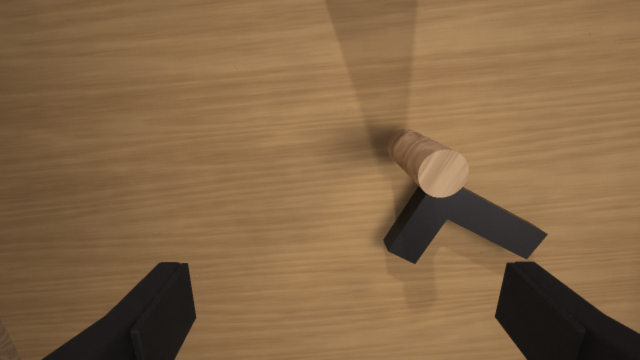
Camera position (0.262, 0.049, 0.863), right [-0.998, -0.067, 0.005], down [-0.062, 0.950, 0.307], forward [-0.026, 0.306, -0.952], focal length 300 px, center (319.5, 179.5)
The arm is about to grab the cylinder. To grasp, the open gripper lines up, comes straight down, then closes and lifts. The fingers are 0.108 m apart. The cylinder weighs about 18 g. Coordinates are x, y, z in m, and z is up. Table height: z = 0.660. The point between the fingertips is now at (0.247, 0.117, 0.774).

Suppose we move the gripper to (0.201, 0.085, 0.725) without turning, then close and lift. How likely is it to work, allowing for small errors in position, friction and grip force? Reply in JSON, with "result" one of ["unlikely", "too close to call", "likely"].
{"result": "too close to call"}
